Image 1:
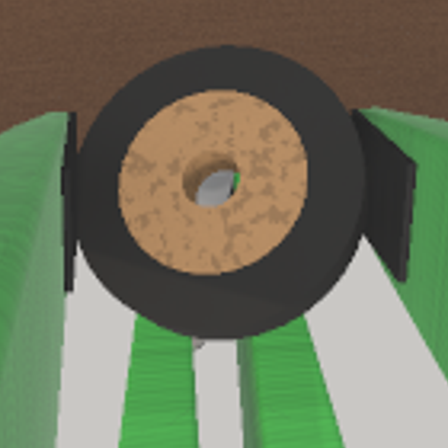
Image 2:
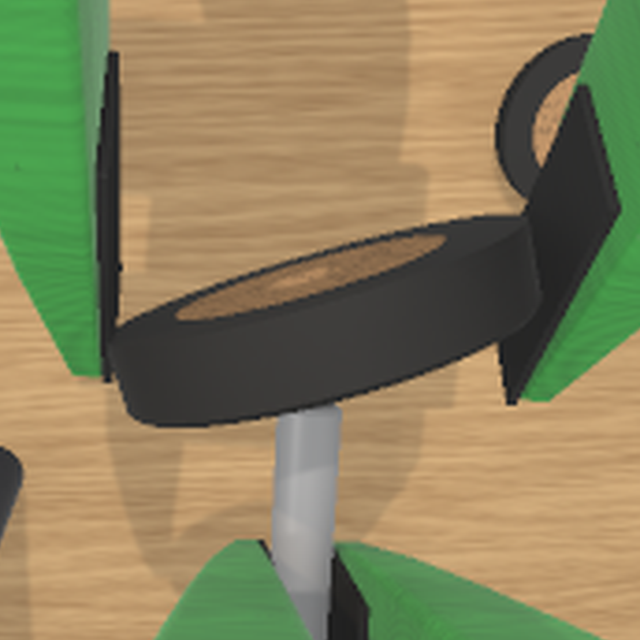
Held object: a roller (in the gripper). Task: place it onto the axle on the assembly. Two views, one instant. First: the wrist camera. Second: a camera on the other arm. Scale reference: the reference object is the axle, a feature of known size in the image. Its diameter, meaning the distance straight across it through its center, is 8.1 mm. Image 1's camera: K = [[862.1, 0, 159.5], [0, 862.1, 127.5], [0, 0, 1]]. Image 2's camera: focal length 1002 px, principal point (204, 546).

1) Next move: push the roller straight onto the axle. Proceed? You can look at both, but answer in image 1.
Not yet. Tilt the roller's back end 17° right and 5° away from the camera, pivoting on its leading end. Shift the roller 2.8 mm left and 10.7 mm away from the camera. Then slide it straight on.

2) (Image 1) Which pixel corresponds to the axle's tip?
(215, 153)

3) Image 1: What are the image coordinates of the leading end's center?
(223, 197)

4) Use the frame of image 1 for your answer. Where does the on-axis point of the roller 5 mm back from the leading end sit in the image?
(216, 187)

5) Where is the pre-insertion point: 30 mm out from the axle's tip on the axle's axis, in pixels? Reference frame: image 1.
(229, 73)

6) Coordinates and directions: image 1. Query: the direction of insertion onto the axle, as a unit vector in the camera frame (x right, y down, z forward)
[-0.01, 0.42, 0.91]

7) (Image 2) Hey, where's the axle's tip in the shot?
(309, 404)

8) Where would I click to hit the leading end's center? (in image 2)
(326, 356)

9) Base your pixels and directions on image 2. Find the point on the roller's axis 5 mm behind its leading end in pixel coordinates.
(315, 312)

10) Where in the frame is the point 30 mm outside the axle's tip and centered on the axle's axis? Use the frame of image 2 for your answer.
(324, 146)

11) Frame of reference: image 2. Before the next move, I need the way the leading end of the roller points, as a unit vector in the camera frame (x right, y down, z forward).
[0.28, 0.90, 0.33]

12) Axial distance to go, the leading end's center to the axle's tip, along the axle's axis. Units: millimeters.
7.7 mm

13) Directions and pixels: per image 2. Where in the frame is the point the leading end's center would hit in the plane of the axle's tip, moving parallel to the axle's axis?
(322, 423)

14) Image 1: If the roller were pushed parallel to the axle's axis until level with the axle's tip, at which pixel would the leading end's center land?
(220, 212)

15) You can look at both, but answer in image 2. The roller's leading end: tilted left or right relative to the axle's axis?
right

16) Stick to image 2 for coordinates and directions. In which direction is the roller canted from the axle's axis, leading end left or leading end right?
right

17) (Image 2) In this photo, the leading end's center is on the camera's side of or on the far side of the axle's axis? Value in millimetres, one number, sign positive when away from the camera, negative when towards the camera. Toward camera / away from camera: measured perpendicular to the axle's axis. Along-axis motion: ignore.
-10.9
